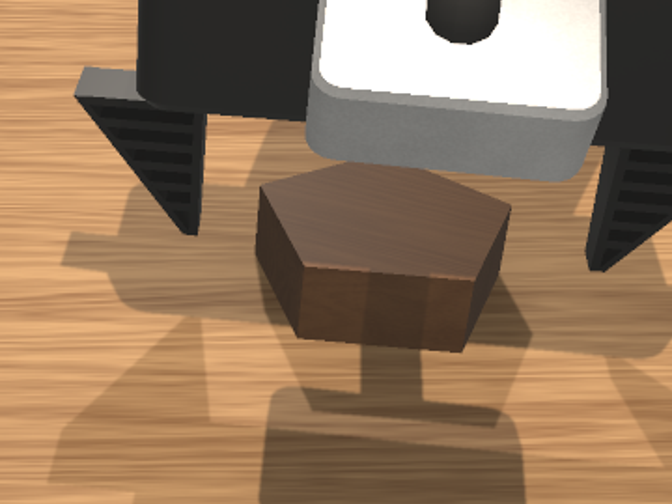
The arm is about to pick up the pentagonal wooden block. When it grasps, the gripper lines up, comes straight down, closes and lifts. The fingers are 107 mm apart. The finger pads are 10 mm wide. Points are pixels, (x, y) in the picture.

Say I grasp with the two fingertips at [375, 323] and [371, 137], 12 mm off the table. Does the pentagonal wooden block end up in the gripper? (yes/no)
yes
